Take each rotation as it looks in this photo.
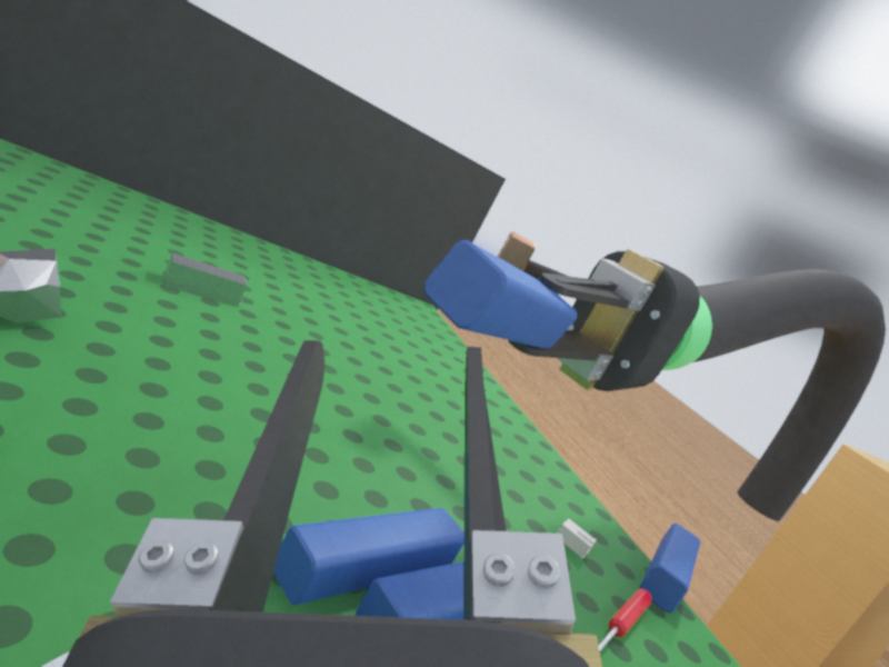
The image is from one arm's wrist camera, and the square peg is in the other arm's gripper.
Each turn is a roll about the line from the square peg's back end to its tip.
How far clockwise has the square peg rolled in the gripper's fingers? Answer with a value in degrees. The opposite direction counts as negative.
10

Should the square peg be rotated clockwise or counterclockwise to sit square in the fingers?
Counterclockwise
